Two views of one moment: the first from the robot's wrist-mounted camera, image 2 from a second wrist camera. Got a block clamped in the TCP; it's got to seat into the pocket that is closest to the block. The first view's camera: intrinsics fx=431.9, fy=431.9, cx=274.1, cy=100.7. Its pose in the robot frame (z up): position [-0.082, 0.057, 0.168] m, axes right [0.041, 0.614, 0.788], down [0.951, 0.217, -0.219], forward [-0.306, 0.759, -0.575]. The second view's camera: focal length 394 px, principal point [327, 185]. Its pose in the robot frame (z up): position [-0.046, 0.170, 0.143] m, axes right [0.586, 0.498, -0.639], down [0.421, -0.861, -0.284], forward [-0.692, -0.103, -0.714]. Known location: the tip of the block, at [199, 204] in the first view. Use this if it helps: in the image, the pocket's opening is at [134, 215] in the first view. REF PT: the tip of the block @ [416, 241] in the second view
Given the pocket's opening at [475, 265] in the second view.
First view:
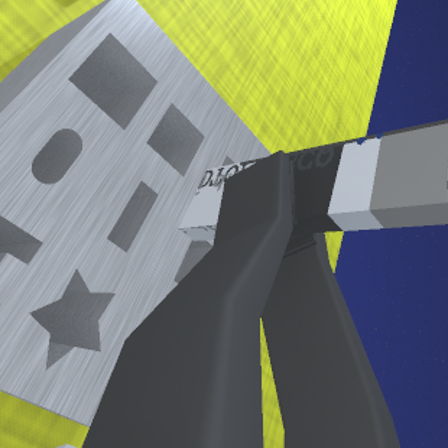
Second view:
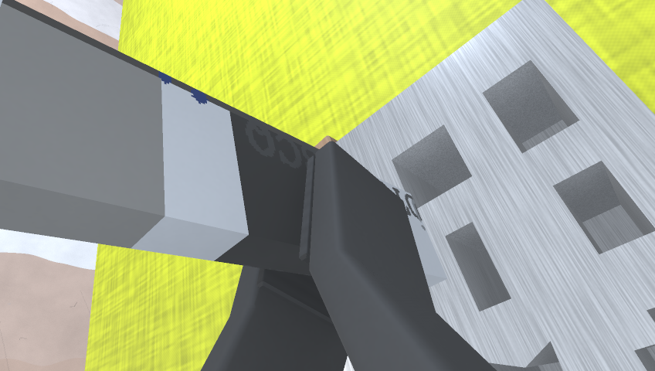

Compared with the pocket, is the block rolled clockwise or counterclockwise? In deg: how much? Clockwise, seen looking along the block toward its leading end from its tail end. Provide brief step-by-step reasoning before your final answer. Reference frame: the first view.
Across its leading end, its midline runs from [185, 233] to [211, 177]
Matched to the pocket, that would run from [185, 233] to [211, 177]
So it's rolled about 0°
Answer: 0°

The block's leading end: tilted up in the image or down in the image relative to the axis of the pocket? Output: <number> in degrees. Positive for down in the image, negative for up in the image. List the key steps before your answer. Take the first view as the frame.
Leading end at [199, 204]
50 mm back along its center line: [323, 186]
If it were straight, that would be at [326, 188]
The difference has a component of 2.8 px up in the image
At about 3.79 px/mm, that's 2.8 / 3.79 = 0.7 mm
Its tail end leans asin(0.7 / 50) = 1° that way, so its leading end points down in the image
Answer: 1

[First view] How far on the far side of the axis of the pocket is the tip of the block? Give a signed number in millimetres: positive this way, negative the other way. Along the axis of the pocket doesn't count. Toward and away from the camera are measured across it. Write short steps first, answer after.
The first view: leading end at [199, 204], pocket at [134, 215]
The second view: leading end at [416, 241], pocket at [475, 265]
Let g be the gap along the axis, d the offset away from the first view's camera, and s the offset downward in the first view
s ≈ -1.3 mm
In the first view it looks 21.0 mm out along the axis: 0.57 g + 0.82 d + 0.01 s = 21.0
In the second view it looks -0.3 mm across the axis (down is positive): -0.99 d + 0.11 s = -0.3
Solving: g = 36.6 mm, d = 0.2 mm
Answer: 0.2

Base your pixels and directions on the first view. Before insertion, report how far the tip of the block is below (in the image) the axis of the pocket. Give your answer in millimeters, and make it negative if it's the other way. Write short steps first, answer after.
Leading end at [199, 204], pocket at [134, 215]
Gap along the axis ≈ 36.4 mm
Pushed straight in, it lands at [134, 211]
Its miss has a component of 3.4 px up in the image
Scale that way ≈ 2.66 px/mm
Offset = 3.4 / 2.66 = 1.3 mm
Answer: -1.3

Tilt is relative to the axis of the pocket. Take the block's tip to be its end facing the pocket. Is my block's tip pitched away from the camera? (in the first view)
Yes.

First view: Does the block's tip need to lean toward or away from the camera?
It needs to lean toward the camera.
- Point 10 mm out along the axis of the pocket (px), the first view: [150, 213]
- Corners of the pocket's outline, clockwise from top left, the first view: [141, 180], [158, 194], [126, 252], [106, 238]
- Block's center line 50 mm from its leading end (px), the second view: [256, 188]
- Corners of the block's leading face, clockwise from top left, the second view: [391, 210], [410, 198], [445, 277], [422, 288]
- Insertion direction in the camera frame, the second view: [0.64, 0.28, 0.71]
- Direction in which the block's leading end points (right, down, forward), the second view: [0.66, 0.27, 0.70]
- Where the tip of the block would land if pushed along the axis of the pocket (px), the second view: [472, 262]

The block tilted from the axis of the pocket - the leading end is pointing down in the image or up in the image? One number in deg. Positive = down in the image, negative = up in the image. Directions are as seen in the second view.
-1

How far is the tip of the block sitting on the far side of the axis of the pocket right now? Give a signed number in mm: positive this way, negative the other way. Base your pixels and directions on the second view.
1.3

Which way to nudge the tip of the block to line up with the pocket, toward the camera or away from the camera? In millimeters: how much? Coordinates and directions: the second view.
Toward, 1.3 mm
